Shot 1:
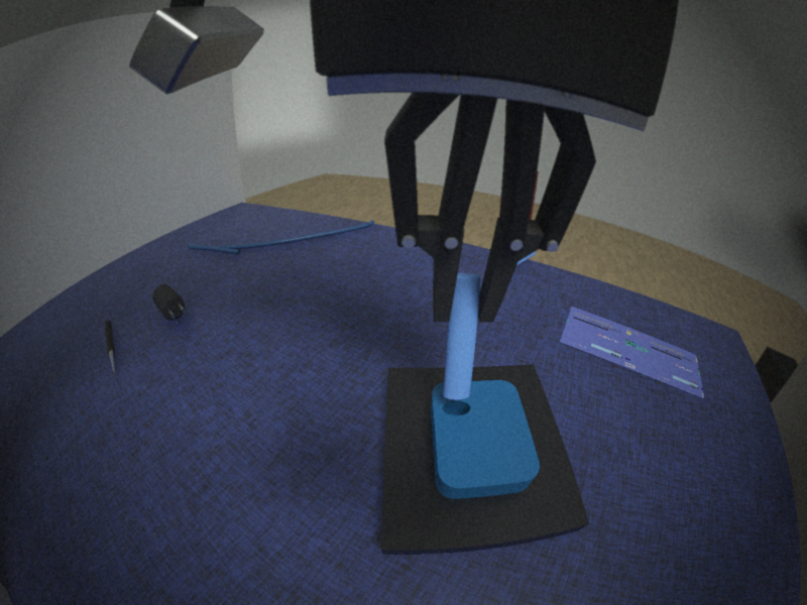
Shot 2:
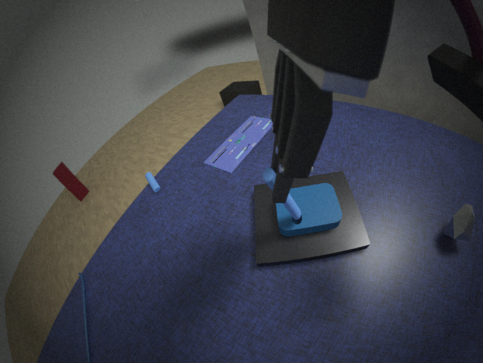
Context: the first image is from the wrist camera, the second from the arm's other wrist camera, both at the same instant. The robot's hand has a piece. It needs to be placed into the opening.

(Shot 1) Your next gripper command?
Tilt the piece's top 4° to the right and 17° nearer to the camera, pivoting on its tip. Shift the piece 0.0014 m to the right. Then slide it straight in.
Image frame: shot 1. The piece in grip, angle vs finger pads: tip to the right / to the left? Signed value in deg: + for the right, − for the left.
-1
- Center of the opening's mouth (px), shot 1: [456, 408]
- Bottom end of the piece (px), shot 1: [456, 396]
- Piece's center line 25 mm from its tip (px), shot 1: [460, 355]
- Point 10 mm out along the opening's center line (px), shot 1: [458, 397]
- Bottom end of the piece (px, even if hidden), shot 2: [296, 213]
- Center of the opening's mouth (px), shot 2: [296, 217]
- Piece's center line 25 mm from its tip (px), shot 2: [287, 201]
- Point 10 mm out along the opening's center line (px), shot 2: [296, 212]
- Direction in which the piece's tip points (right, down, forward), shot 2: [0.54, 0.57, 0.62]
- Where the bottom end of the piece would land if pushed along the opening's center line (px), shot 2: [296, 218]
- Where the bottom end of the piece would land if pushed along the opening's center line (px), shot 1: [453, 408]
